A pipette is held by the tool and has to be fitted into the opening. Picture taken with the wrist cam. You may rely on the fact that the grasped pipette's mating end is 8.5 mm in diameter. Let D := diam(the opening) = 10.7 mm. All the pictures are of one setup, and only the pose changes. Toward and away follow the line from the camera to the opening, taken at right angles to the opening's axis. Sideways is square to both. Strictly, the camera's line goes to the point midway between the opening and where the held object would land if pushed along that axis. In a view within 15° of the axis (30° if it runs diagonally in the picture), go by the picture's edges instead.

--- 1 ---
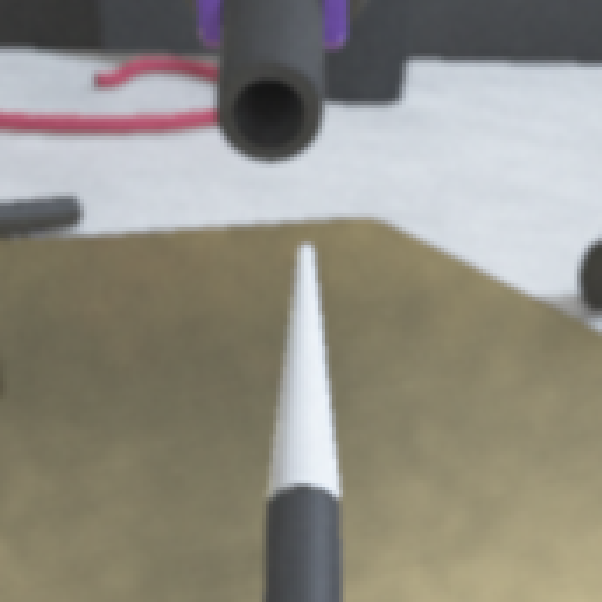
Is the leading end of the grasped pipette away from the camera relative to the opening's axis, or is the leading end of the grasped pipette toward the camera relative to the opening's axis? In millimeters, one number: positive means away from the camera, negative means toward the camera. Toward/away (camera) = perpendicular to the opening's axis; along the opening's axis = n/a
-0.7
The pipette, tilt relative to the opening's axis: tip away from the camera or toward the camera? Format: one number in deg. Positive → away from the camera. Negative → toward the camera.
-10.3
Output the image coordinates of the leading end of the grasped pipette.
[305, 250]

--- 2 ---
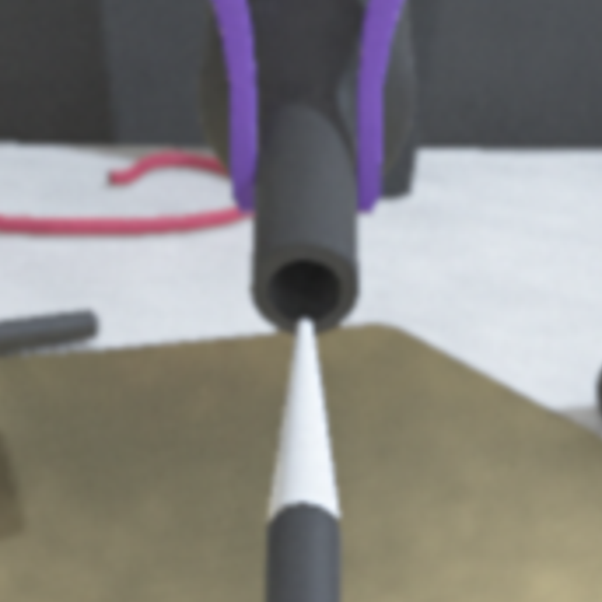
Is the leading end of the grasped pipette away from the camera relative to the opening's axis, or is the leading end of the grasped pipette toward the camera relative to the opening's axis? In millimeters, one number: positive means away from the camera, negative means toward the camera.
0.0
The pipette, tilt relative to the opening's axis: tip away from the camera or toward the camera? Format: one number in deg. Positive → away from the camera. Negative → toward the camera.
0.0
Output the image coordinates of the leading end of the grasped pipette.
[304, 326]

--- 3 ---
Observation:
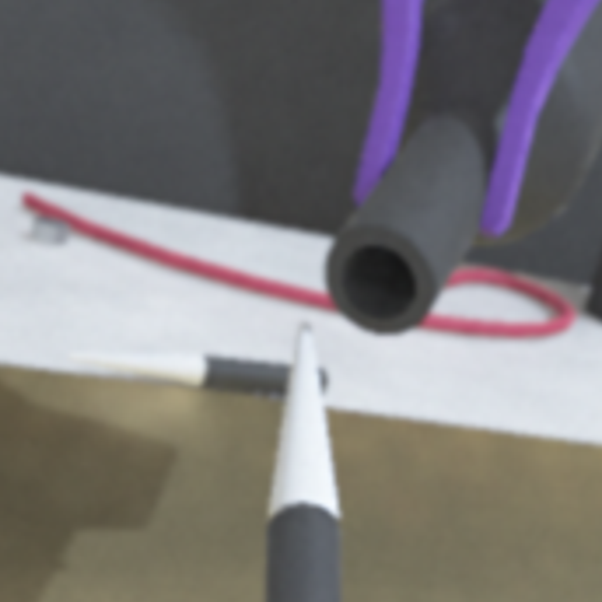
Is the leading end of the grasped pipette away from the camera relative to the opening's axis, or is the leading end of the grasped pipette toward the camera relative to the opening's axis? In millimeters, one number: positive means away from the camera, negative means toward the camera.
+11.4
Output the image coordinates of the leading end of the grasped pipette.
[304, 326]

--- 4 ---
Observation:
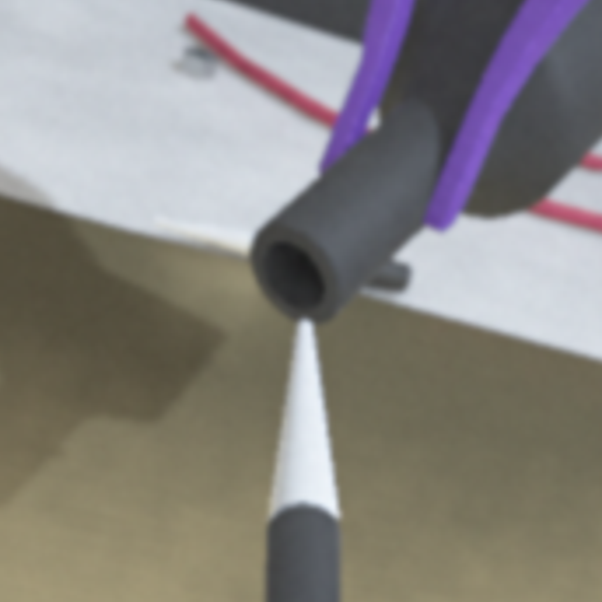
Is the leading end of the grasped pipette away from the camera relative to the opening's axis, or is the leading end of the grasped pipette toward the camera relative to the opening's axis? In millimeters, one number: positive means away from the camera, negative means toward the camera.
-1.1
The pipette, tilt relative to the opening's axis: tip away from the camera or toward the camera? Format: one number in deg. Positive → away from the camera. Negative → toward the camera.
+22.9
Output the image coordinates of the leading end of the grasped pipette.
[304, 326]
